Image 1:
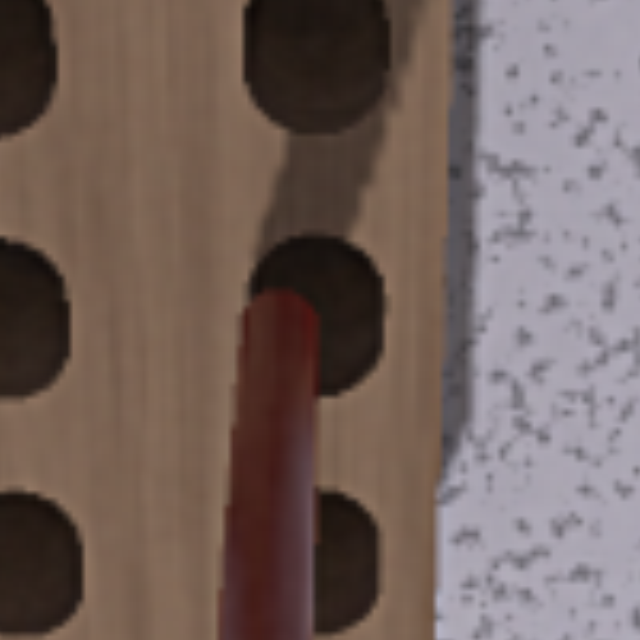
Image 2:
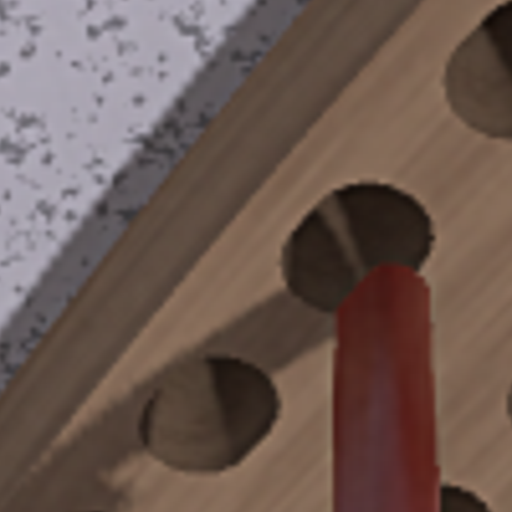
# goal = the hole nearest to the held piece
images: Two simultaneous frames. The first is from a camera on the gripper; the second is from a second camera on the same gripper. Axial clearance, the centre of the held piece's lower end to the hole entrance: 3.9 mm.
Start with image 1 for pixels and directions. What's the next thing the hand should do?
Shift the held piece 4 mm right. Then push it straight in.
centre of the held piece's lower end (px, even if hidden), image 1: [279, 328]
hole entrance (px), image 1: [315, 317]
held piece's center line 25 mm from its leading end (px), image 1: [274, 435]
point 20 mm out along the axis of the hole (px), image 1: [315, 399]
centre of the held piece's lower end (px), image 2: [381, 287]
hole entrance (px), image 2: [356, 250]
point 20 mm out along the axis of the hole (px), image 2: [356, 350]
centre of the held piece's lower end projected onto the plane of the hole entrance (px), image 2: [381, 268]
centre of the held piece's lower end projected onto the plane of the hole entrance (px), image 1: [279, 313]
